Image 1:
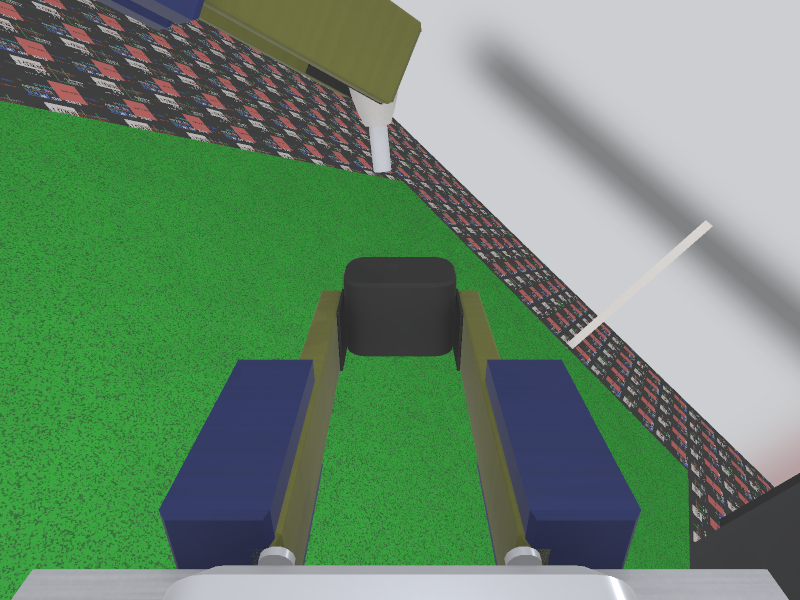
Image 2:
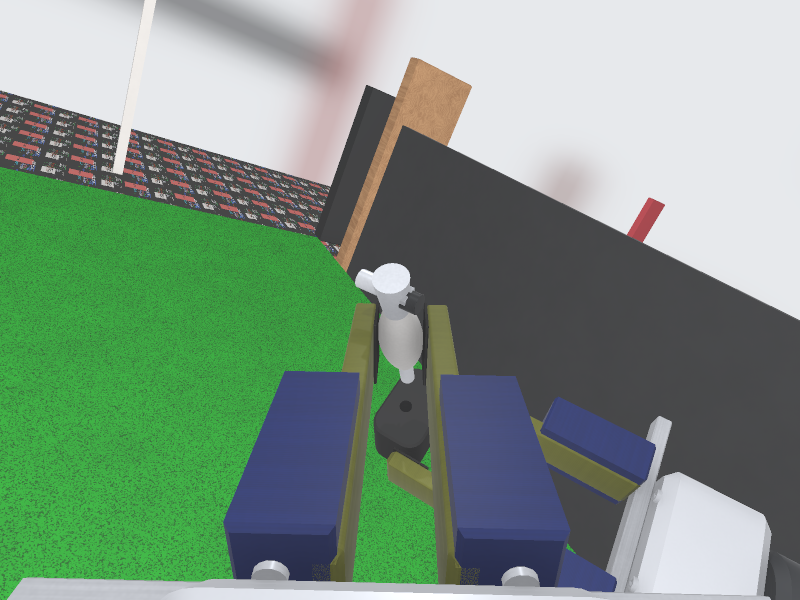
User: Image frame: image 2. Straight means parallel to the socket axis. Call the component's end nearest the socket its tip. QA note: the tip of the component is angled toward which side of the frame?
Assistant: Right

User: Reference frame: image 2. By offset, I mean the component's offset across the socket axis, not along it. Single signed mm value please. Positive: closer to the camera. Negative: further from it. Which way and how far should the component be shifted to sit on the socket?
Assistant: -3.4

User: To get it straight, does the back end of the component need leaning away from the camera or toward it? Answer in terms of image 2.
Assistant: Away from the camera

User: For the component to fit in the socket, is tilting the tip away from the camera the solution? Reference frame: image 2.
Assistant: No

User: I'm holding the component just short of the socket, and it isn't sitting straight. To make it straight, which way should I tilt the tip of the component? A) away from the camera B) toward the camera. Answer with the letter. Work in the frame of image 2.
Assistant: B
